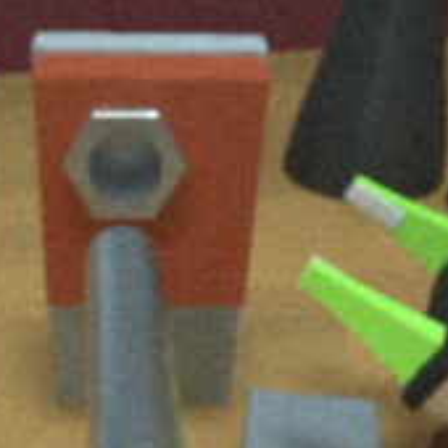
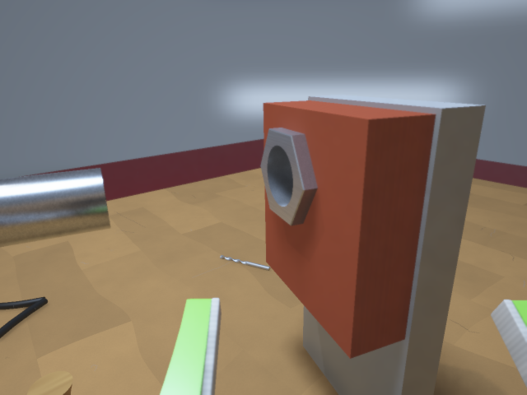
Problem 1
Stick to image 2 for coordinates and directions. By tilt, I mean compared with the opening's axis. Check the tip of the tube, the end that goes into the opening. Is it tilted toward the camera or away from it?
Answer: Away from it
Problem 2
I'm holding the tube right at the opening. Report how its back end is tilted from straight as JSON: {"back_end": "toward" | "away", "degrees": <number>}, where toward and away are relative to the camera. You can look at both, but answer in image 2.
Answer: {"back_end": "toward", "degrees": 2}
